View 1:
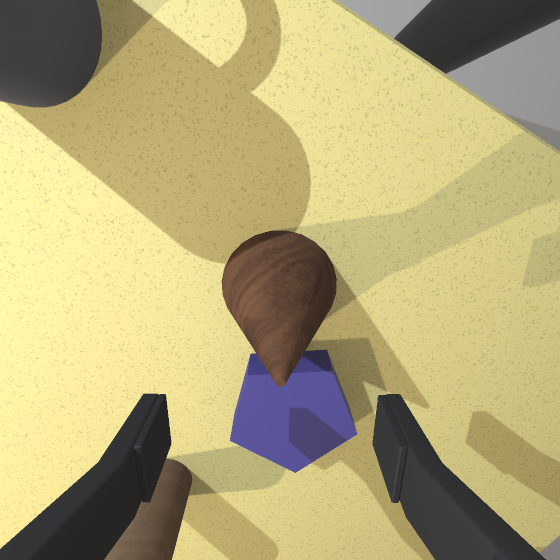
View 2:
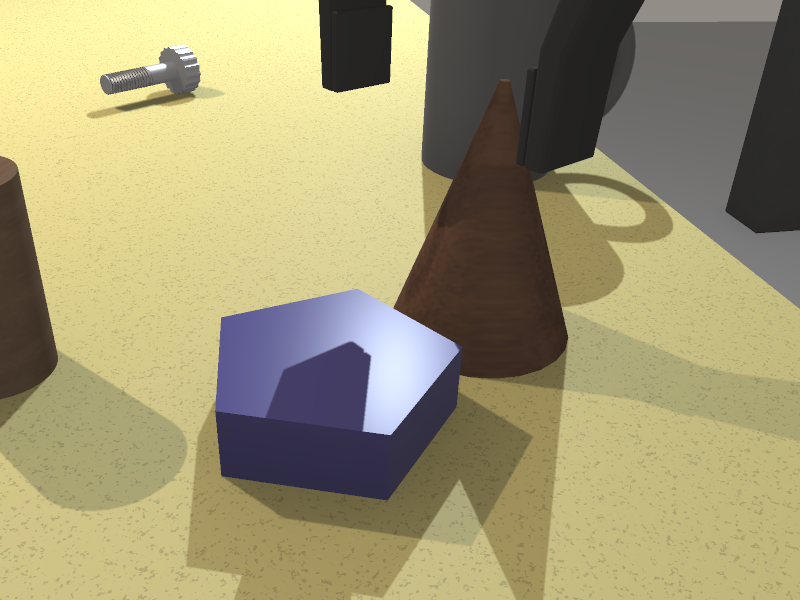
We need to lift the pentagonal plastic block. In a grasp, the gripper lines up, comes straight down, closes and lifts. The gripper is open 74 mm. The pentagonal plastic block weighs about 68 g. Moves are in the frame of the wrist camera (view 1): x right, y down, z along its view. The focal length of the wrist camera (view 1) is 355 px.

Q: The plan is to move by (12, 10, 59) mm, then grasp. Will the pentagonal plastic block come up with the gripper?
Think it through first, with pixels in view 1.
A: Open fingertips: (227, 394) and (368, 394)
Their height above the table: 26 mm
Way in: clear.
Between the pads: nothing. They close 4 mm short of it.
Answer: No.
